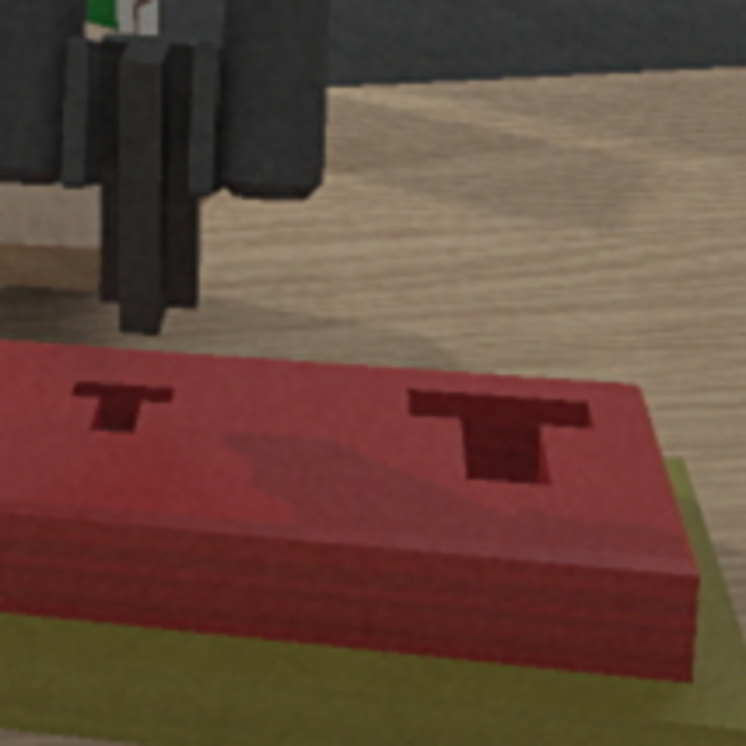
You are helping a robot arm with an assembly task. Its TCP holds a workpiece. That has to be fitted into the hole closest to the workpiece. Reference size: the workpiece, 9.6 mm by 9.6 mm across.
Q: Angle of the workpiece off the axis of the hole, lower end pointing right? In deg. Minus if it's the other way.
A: -0.7
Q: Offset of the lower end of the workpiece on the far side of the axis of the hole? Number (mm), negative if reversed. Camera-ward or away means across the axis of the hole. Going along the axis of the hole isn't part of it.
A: 1.1
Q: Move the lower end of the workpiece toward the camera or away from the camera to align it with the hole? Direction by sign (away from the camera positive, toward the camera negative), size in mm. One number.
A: -1.1
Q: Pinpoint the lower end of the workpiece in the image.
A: [145, 314]
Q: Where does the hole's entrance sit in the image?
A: [118, 407]
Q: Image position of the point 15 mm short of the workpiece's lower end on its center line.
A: [146, 168]
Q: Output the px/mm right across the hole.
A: 10.2
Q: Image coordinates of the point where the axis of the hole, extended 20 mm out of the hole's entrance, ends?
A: [116, 216]
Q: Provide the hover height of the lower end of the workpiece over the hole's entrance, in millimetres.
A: 9.4
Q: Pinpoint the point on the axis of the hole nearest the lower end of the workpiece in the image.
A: [117, 318]
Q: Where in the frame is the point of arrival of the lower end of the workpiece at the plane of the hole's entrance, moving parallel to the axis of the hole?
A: [146, 402]
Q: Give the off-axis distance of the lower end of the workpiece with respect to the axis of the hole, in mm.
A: 2.9
